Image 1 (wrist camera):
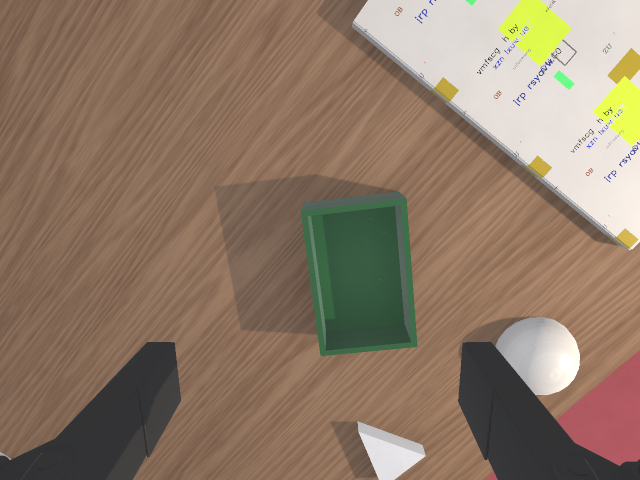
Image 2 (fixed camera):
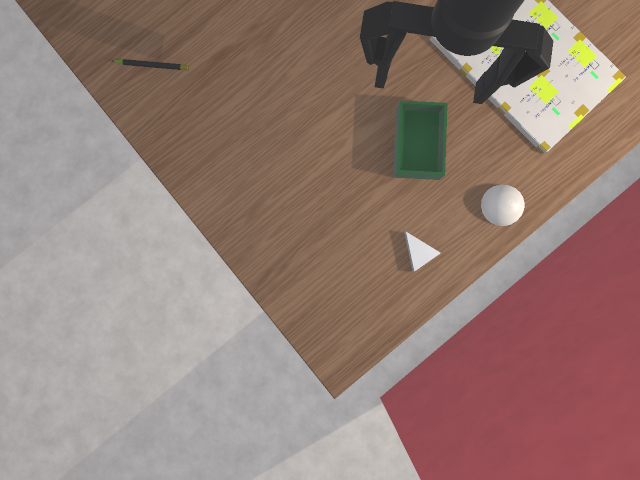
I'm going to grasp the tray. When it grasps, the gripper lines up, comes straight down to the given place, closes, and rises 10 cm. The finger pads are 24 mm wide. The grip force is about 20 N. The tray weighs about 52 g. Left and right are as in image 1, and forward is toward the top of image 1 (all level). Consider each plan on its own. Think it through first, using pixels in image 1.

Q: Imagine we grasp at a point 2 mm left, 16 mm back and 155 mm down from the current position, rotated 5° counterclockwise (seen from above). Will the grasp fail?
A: Open fingertips: [253, 278] and [392, 267]
Their height above the table: 7 mm
Way in: a finger hits the tray at [407, 293].
Answer: Yes.

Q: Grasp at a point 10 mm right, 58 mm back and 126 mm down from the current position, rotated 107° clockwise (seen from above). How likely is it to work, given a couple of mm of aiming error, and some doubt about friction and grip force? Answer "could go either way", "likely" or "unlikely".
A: Open fingertips: [318, 407] and [360, 278]
Their height above the table: 36 mm
Way in: clear.
Between the pads: nothing. They close 5 mm short of it.
Answer: unlikely
